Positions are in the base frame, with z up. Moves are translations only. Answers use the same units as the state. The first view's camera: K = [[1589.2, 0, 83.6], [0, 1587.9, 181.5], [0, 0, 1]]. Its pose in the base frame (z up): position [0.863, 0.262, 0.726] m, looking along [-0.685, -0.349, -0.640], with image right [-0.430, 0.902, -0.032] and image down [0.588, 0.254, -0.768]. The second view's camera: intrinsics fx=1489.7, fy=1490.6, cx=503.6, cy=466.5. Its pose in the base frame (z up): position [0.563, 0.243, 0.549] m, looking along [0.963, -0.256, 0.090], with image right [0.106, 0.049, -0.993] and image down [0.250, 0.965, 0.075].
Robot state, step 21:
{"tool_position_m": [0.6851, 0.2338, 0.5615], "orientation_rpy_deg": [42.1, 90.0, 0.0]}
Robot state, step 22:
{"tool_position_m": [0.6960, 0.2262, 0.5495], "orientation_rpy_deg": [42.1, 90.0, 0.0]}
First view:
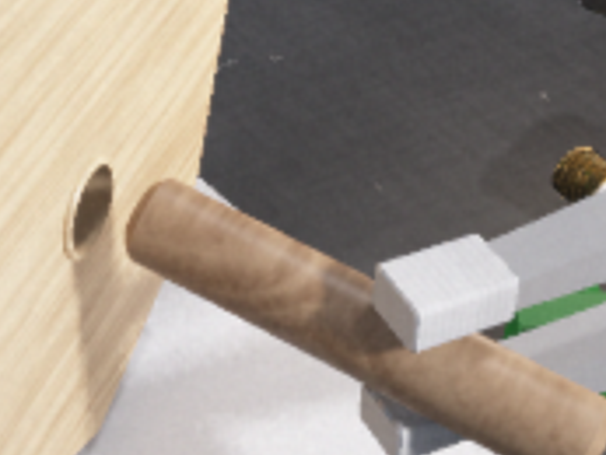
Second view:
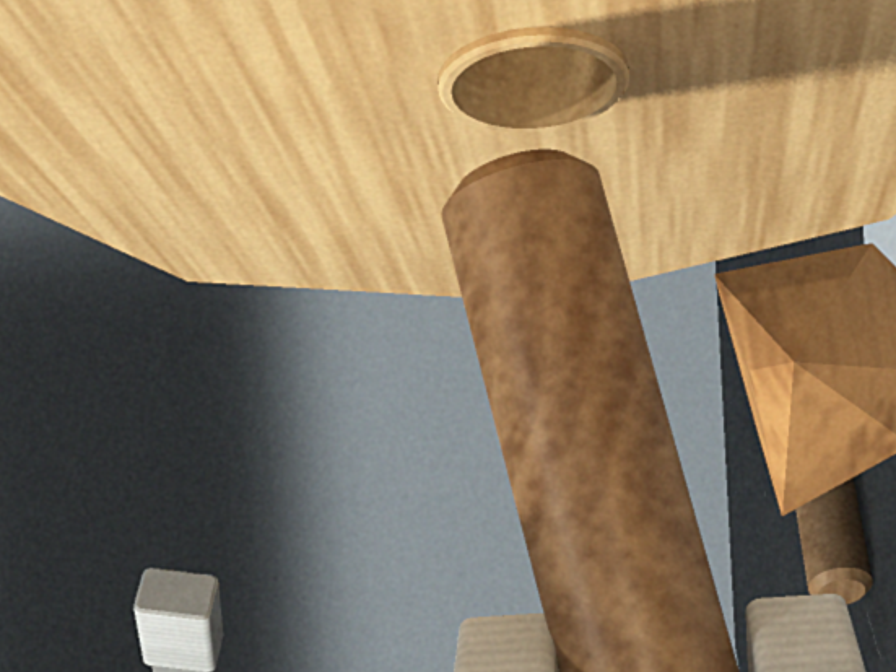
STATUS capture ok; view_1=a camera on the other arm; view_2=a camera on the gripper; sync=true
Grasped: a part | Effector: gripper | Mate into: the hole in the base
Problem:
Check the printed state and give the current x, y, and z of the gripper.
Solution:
[0.6960, 0.2262, 0.5495]
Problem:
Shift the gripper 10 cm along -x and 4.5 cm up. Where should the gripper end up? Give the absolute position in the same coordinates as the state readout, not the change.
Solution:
[0.5960, 0.2262, 0.5945]
